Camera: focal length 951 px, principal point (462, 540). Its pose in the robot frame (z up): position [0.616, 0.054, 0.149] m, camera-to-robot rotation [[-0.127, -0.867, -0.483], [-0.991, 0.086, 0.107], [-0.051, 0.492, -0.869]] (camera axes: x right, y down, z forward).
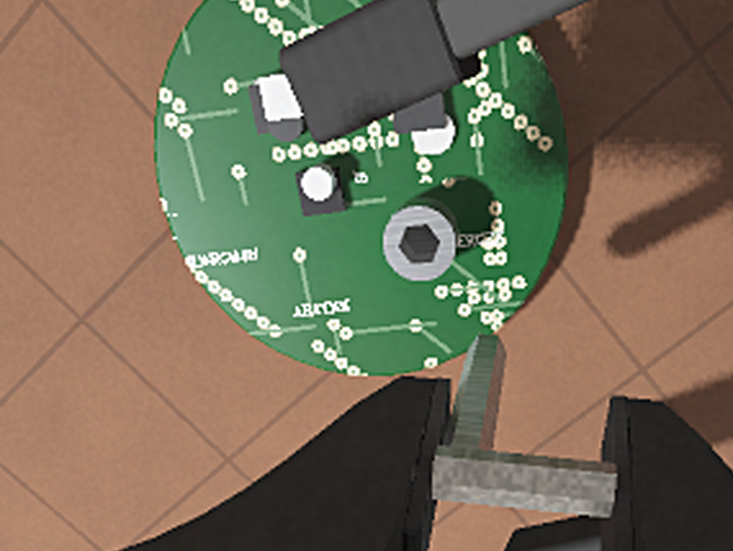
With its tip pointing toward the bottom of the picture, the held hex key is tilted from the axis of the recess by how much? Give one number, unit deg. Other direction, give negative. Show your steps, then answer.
Tip at (487, 350)
30 mm back along its center line: (470, 430)
If it were straight, that would be at (479, 438)
The difference has a component of 7.6 px toward the top of the picture
At about 8.53 px/mm, that's 7.6 / 8.53 = 0.9 mm
Its rear end leans asin(0.9 / 30) = 2° that way, so its tip points toward the bottom of the picture
=> +2
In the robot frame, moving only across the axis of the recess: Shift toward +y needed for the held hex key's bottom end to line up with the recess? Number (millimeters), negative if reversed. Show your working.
Move to the right ≈ -10.1 mm, along [-0.13, -0.99, 0.00]
Move toward the bottom of the picture ≈ -11.5 mm, along [-0.99, 0.13, 0.00]
y: -10.1 × -0.99 + -11.5 × 0.13 = 8.5 mm
=> +8.5
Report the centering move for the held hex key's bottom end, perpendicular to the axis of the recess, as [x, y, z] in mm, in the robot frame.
[12.7, 8.6, 0.0]
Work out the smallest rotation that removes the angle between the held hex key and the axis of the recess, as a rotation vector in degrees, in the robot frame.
[2, -2, 0]
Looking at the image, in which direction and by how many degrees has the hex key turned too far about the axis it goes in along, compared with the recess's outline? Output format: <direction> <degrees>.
clockwise 11
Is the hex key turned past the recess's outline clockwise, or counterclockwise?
clockwise
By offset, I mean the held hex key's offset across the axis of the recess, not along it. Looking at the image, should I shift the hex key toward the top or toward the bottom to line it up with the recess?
Shift it toward the top of the image.
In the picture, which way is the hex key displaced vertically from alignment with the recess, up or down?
Down
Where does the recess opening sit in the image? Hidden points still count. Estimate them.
(419, 244)
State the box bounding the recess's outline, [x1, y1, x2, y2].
[399, 224, 439, 264]
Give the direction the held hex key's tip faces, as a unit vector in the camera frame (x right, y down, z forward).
[0.08, -0.46, 0.88]
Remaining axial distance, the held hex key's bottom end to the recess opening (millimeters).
Unclear when looking along the axis: about 1 to 16 mm. A look from the side would help.
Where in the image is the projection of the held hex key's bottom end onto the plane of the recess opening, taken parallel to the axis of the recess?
(489, 325)
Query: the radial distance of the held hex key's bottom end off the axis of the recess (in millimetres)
15.3
